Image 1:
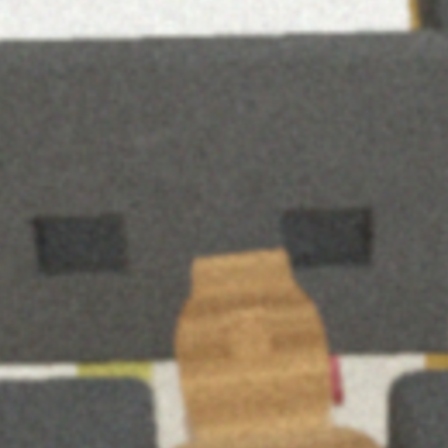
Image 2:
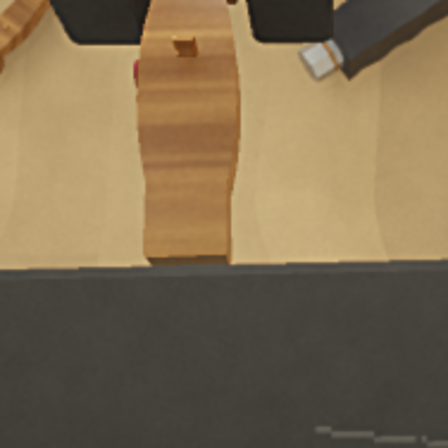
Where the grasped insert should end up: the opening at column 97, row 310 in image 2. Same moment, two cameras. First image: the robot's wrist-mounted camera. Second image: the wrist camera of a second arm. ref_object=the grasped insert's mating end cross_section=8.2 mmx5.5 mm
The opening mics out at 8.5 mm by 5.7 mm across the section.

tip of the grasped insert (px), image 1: (242, 281)
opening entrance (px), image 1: (326, 240)
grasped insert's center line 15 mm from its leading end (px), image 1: (250, 349)
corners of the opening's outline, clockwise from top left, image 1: (282, 213), (370, 211), (370, 267), (283, 270)
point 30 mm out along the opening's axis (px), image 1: (367, 379)
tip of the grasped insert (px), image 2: (189, 262)
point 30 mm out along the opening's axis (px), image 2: (122, 41)
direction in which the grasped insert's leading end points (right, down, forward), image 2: [0.05, 0.94, -0.33]
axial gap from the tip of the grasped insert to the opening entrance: 5.0 mm
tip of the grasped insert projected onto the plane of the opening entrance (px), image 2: (186, 311)
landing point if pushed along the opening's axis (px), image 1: (241, 263)
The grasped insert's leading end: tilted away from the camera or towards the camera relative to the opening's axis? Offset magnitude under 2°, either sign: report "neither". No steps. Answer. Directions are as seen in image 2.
neither
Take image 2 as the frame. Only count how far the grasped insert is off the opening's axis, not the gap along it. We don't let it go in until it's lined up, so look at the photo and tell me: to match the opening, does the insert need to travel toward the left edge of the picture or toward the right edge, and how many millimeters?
Toward the left edge, 8.5 mm
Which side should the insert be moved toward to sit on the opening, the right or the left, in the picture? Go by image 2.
left
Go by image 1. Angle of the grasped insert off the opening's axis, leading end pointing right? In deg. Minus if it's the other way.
-2
